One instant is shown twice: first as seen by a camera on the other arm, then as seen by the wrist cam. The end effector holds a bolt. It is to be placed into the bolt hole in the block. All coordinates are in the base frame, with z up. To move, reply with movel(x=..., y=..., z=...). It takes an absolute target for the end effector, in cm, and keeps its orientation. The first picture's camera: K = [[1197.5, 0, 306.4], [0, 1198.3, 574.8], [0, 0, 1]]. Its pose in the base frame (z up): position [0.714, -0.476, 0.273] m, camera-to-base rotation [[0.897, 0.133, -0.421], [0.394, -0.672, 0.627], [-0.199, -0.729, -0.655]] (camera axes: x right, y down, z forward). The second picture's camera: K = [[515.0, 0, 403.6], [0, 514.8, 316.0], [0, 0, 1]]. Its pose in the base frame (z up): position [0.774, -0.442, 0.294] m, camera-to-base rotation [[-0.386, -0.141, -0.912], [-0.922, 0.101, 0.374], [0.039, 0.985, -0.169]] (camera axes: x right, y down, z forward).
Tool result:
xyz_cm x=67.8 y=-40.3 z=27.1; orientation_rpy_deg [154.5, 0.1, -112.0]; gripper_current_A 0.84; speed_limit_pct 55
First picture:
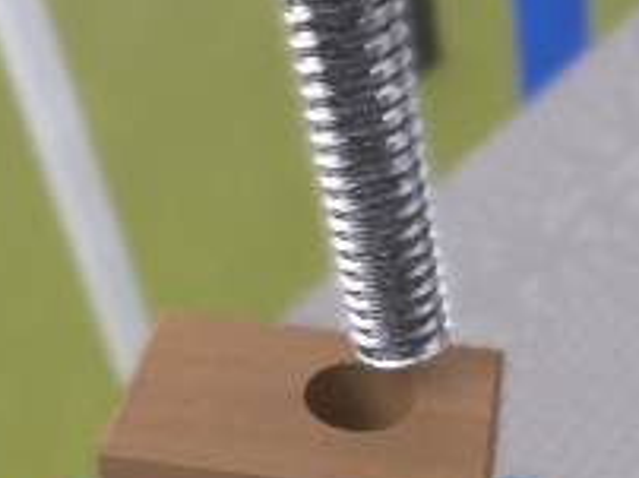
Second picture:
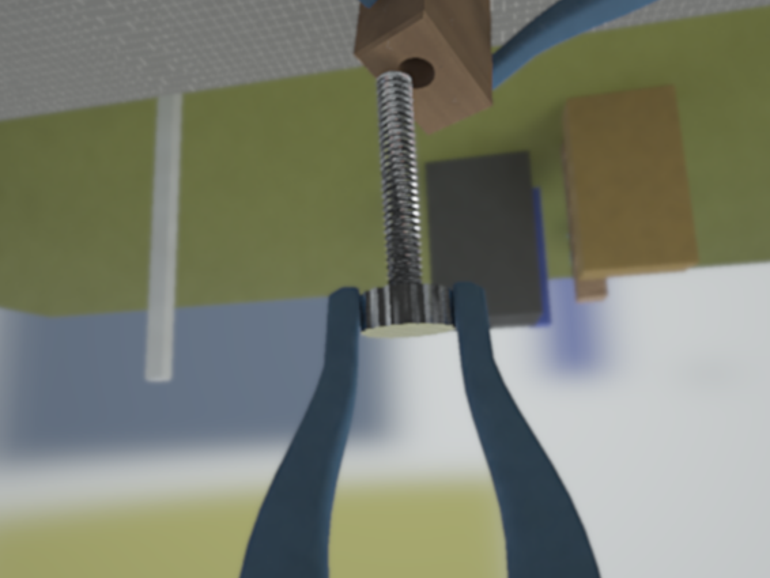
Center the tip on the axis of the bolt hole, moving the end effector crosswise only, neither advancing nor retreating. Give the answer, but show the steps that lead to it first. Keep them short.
Now at x=67.8 y=-40.3 z=27.1
Move by x=-0.2 y=-0.4 z=0.0
x: 67.8 - 0.2 = 67.6
y: -40.3 - 0.4 = -40.7
z: 27.1 + 0.0 = 27.1
Answer: movel(x=67.6, y=-40.7, z=27.1)
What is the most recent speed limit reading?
55%
